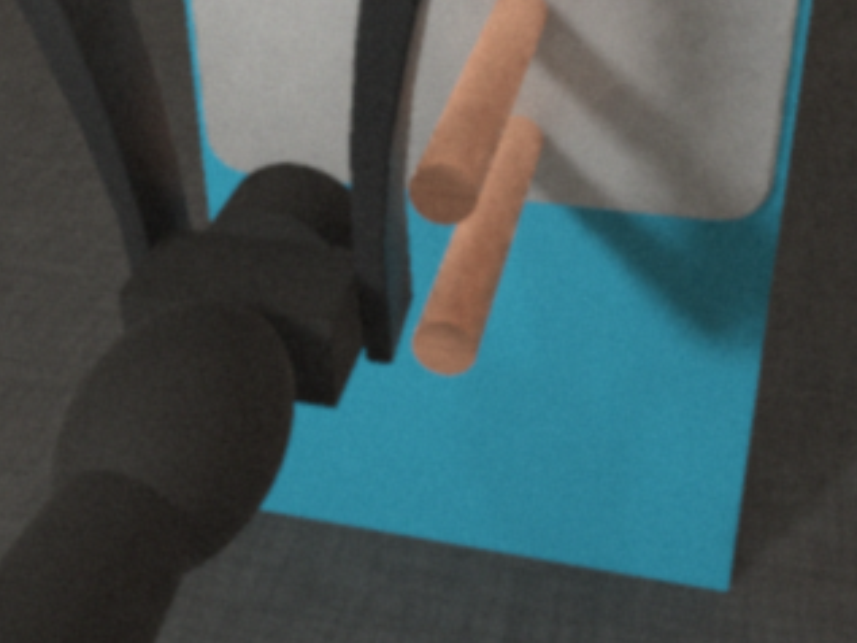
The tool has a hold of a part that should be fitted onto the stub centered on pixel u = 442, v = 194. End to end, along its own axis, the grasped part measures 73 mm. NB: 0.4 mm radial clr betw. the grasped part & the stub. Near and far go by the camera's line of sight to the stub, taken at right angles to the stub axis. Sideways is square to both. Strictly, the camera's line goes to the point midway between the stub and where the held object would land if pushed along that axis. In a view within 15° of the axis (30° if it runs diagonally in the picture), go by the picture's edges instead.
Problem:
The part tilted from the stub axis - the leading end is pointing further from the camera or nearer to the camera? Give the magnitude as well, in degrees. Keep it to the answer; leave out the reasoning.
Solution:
0.0°
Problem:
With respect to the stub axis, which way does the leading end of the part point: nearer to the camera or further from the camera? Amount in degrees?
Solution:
0.0°
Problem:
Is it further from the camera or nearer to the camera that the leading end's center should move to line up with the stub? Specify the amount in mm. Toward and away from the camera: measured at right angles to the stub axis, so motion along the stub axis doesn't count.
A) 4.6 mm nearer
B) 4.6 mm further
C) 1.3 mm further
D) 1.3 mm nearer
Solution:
C
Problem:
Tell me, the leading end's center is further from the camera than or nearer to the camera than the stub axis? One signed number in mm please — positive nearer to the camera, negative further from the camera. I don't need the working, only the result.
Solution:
+1.3
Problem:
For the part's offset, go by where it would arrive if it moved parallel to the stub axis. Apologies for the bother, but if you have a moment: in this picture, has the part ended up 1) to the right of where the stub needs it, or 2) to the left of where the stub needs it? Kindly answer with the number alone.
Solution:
2
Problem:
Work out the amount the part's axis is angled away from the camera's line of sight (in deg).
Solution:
36.3
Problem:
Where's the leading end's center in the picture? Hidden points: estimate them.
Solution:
[299, 228]
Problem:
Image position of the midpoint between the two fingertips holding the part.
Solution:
[281, 326]
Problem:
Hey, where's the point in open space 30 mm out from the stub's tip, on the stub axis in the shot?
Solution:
[385, 328]
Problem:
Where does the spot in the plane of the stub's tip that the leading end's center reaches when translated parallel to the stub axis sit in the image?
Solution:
[352, 139]
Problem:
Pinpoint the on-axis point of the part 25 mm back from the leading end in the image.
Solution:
[222, 358]
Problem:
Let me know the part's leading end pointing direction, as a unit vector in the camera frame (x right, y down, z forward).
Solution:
[0.28, -0.48, 0.83]
